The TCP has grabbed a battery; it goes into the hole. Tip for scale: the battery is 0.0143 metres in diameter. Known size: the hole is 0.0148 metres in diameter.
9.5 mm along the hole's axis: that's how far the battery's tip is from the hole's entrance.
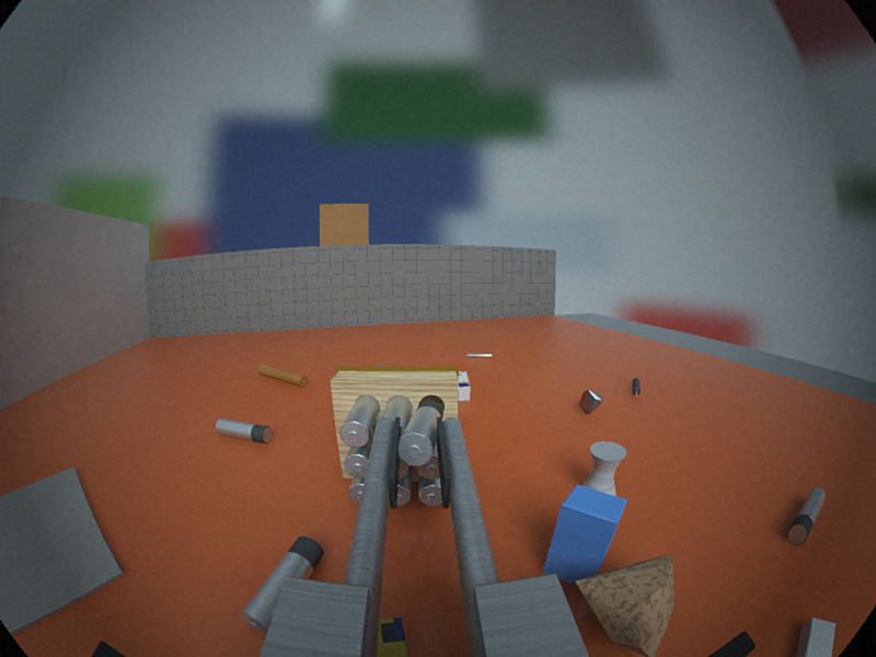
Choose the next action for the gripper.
Swing the battery's back end 6 degrees right and 8 degrees away from the camera, pivoting on its tip. Move the battery 0.9 mm right and 0.7 mm away from the camera. Then guide it straight in.

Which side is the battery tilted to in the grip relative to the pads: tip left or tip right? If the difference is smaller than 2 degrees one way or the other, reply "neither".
Right
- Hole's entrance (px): (431, 407)
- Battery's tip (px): (429, 413)
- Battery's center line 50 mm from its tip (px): (414, 450)
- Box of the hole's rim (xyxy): [418, 395, 444, 418]
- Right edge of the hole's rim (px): (444, 407)
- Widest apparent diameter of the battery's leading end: 27 px
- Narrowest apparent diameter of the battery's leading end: 25 px
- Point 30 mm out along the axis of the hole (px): (431, 432)
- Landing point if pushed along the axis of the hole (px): (430, 405)
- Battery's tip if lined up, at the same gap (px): (431, 414)
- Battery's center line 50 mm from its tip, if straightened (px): (429, 466)
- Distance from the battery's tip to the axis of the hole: 1.1 mm
